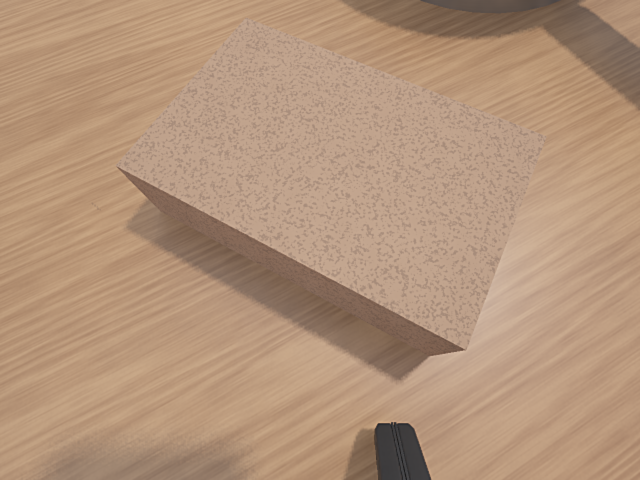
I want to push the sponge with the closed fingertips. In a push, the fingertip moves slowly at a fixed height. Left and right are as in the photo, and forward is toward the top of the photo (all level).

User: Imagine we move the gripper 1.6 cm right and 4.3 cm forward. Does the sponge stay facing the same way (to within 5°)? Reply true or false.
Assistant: false
